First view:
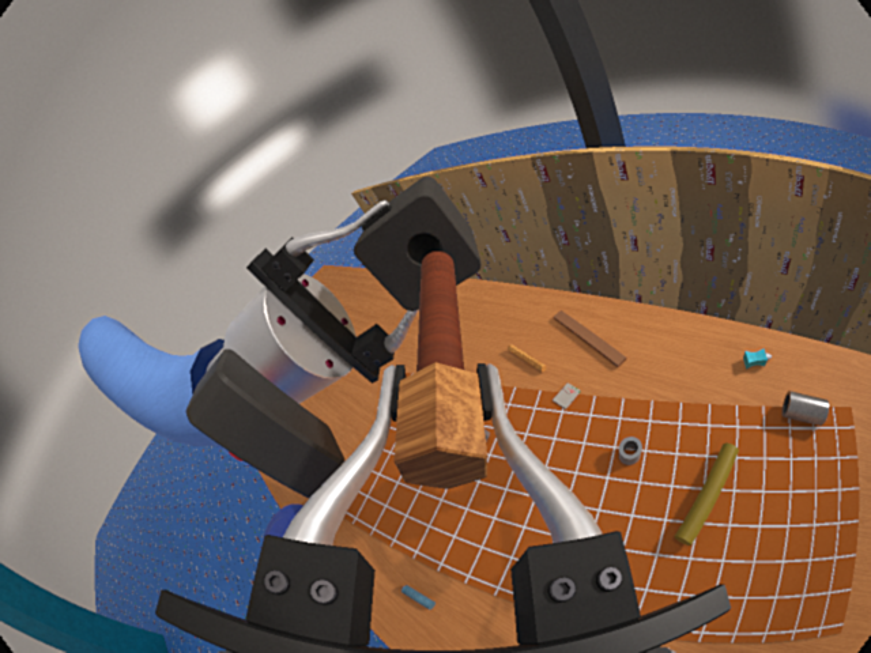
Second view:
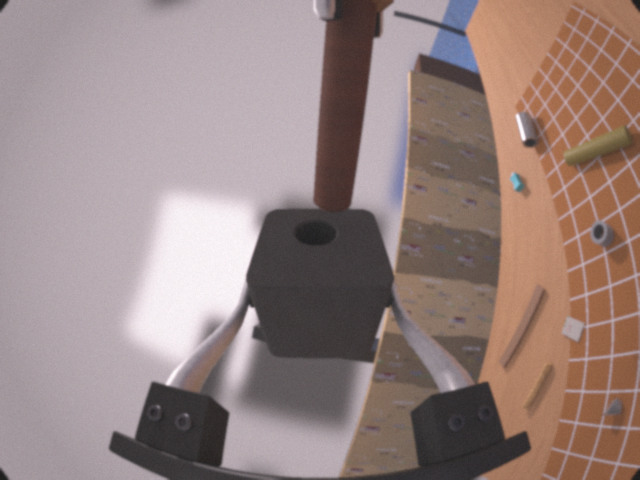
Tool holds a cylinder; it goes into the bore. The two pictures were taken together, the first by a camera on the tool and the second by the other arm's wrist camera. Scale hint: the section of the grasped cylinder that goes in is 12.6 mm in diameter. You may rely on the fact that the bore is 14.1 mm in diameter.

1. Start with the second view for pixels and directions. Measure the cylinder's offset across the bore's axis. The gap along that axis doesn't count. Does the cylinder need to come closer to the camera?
Yes.
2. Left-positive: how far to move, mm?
5.3 mm
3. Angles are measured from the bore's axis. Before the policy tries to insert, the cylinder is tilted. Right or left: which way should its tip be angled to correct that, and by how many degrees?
Right, 4 degrees
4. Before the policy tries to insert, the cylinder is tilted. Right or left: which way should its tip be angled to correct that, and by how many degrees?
Right, 4 degrees
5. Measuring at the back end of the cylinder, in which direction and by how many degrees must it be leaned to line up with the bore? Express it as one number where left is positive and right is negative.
+4°
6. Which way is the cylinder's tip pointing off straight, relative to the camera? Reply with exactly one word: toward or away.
away
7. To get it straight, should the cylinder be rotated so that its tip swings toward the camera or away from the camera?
Toward the camera
